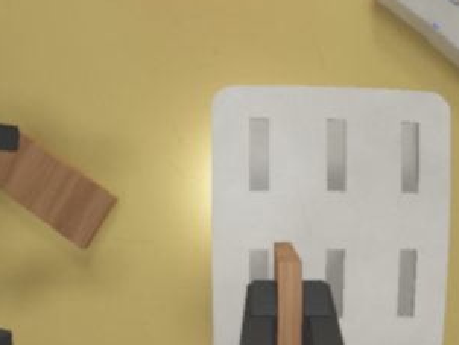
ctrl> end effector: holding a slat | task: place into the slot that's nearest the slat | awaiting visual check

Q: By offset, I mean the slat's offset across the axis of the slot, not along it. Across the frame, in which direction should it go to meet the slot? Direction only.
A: left

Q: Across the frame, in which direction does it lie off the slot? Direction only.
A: right

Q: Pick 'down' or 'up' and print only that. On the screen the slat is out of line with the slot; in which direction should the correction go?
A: down
